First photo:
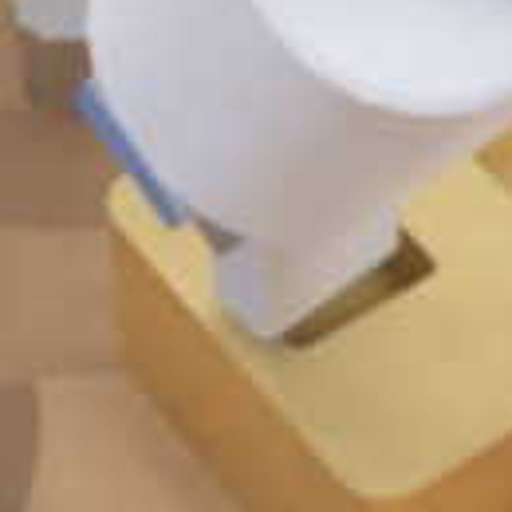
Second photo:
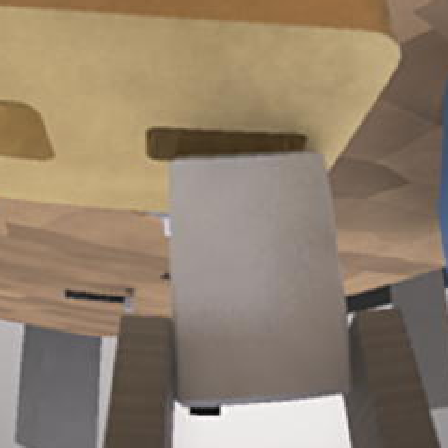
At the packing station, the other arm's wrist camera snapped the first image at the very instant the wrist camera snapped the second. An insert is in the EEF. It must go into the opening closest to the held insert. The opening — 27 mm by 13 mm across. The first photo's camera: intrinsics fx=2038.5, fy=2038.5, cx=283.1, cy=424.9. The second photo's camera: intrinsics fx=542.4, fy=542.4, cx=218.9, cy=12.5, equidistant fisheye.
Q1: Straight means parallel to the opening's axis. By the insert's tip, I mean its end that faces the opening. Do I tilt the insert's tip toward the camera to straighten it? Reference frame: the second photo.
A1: No.

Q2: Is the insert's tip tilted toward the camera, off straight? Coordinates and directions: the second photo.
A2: Yes.

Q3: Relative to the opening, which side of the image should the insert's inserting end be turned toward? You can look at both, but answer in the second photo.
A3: Right

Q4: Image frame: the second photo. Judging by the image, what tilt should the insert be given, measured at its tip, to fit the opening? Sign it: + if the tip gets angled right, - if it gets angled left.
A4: 2.7°

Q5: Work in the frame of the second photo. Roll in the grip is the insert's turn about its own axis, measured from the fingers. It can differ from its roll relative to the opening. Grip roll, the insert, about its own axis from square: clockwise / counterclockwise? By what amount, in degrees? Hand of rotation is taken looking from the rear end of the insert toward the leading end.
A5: 0.0°

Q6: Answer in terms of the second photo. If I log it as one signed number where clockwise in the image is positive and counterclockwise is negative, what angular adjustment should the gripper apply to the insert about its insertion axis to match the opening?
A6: 5.2°

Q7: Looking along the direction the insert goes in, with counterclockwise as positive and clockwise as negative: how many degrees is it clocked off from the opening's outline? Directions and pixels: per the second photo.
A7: 5.2°

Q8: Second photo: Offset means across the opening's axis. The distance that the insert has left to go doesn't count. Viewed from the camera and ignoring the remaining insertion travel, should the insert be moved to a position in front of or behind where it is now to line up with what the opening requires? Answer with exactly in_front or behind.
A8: in_front
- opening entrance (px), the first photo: (343, 281)
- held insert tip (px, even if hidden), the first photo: (306, 272)
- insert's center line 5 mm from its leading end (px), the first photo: (306, 251)
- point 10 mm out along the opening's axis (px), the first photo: (347, 238)
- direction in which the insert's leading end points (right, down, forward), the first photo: [0.02, 0.54, 0.84]
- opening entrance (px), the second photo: (224, 148)
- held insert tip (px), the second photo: (245, 165)
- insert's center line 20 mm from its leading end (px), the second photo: (254, 275)
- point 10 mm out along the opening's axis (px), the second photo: (225, 202)
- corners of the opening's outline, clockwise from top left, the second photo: (145, 126), (310, 133), (292, 165), (146, 159)
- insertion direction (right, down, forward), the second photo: [0.00, -0.76, 0.65]
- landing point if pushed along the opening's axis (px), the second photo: (245, 158)
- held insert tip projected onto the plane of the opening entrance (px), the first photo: (306, 278)

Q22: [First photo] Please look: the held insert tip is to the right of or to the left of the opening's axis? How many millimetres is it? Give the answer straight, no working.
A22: 5.5 mm left

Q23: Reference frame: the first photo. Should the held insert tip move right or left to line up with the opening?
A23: right
